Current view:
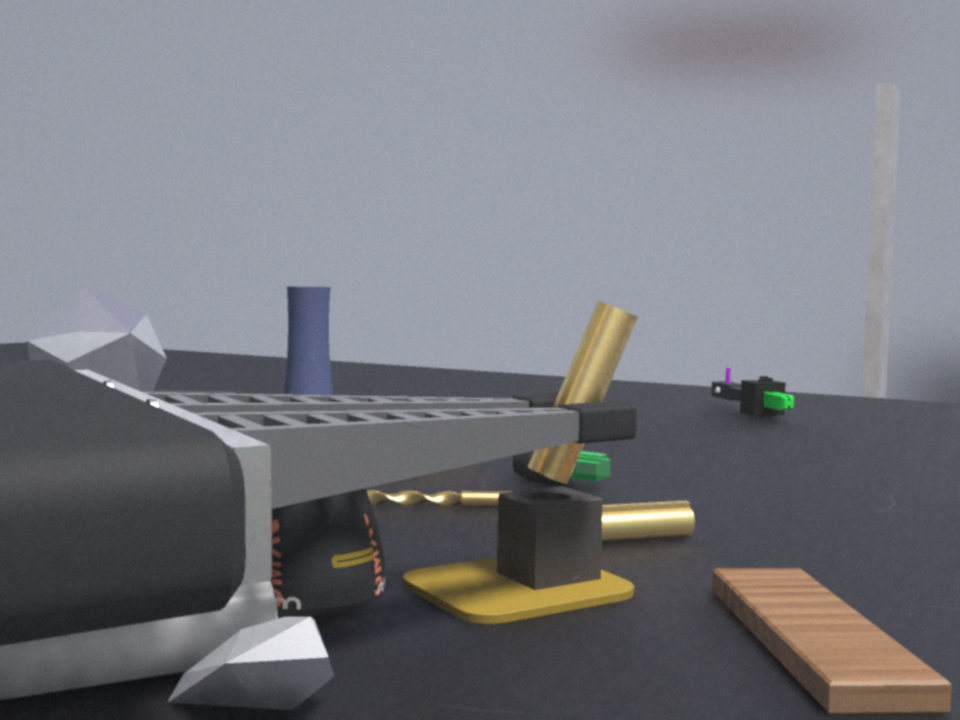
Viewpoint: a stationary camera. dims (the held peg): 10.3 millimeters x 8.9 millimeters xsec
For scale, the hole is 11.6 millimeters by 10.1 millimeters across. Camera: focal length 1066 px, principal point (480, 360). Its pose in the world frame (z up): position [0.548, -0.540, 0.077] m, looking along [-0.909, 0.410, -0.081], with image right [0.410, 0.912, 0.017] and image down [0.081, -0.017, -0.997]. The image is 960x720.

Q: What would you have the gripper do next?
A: Swing the held peg's top 21° to the left and 2° nearer to the camera, pivoting on its tip. Turn it 17° anticlockwise, as seen from its top. Shift the held peg 6 mm further from the camera. Then push it straight in.

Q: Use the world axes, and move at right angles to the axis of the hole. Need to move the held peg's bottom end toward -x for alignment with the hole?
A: Yes

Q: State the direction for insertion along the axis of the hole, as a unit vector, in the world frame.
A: [0.00, 0.00, -1.00]

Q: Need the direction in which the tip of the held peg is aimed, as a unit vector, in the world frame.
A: [-0.14, -0.34, -0.93]

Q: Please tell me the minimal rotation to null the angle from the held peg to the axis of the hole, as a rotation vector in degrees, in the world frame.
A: [20, -8, 0]

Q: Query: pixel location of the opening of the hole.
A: (550, 495)

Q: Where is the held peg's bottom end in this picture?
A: (550, 475)

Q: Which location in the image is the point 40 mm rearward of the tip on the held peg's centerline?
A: (615, 322)

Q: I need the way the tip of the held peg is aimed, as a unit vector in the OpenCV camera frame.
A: [-0.38, 0.92, 0.06]

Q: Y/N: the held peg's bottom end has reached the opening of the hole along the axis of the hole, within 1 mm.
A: No

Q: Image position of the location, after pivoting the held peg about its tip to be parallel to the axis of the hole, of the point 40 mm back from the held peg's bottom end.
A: (554, 309)

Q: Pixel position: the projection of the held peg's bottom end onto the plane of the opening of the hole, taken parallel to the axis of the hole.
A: (550, 500)
